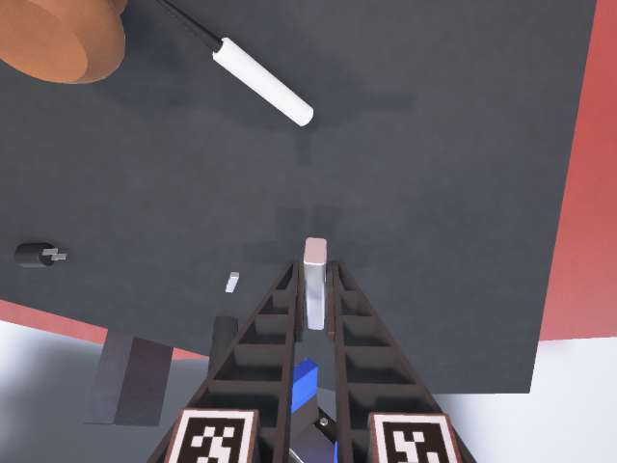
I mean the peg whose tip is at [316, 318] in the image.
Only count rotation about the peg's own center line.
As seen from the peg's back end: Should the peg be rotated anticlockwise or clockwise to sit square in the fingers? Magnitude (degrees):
Anticlockwise, 4 degrees
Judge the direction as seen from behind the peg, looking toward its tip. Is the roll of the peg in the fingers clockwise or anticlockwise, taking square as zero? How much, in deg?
Clockwise, 4 degrees
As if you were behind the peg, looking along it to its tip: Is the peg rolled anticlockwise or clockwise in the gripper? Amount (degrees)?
Clockwise, 4 degrees
